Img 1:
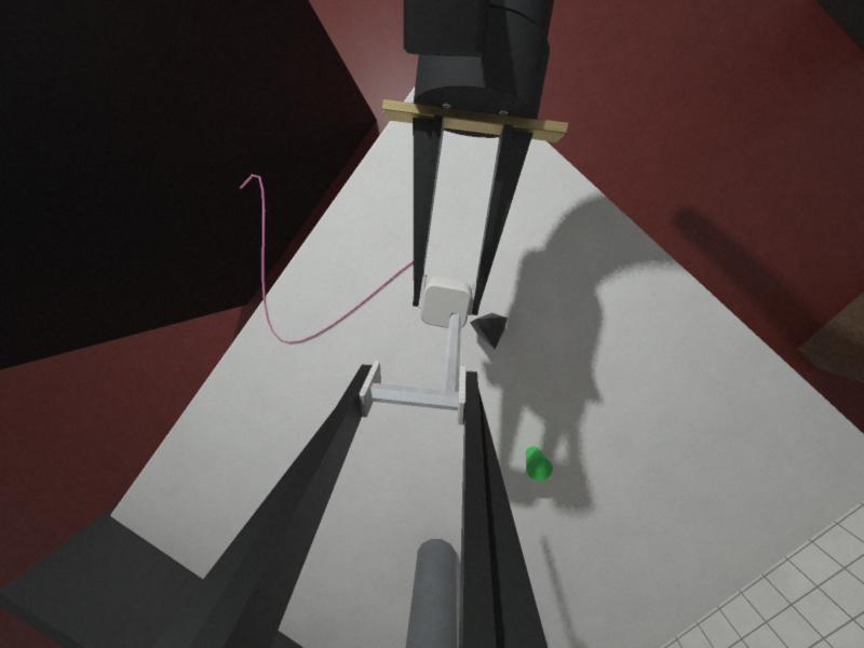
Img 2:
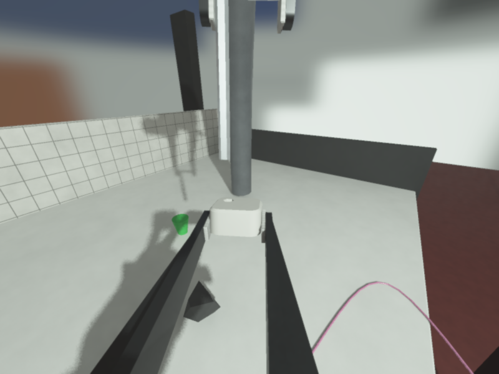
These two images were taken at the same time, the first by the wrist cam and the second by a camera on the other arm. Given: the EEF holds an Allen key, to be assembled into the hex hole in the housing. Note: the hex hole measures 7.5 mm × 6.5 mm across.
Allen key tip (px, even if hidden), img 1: (455, 318)
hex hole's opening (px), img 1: (454, 317)
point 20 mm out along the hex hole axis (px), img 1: (453, 330)
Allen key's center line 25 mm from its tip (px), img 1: (454, 335)
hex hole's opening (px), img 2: (228, 200)
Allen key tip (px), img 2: (224, 159)
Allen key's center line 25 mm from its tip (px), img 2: (223, 115)
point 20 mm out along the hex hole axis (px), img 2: (228, 171)
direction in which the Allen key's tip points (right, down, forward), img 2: [-0.01, 0.97, 0.26]
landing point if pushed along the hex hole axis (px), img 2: (225, 205)
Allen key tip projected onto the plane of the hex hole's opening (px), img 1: (457, 300)

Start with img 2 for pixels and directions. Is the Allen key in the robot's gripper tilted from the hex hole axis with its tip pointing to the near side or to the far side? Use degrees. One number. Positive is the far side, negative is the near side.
2.7

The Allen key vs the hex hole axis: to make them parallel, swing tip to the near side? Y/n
yes

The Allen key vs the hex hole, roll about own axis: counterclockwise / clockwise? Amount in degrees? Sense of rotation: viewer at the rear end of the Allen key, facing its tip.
Can't tell exactly from this view: probably between 8.0 degrees clockwise and 20.0 degrees counterclockwise. I'd look again from closer, or from another side.

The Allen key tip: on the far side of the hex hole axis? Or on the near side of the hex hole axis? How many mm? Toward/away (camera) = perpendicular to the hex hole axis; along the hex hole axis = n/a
12 mm to the near side

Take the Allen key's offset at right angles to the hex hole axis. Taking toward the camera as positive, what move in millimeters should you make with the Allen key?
-12 mm

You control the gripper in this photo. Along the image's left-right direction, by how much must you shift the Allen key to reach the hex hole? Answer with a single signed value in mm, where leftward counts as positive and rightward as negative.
-2 mm
